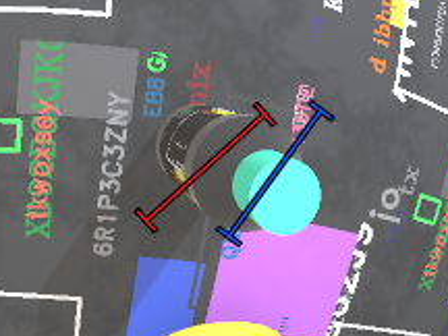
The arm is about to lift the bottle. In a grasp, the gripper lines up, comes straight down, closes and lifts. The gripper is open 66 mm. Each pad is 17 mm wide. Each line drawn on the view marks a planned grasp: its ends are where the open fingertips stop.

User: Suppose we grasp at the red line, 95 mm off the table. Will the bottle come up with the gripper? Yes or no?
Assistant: No
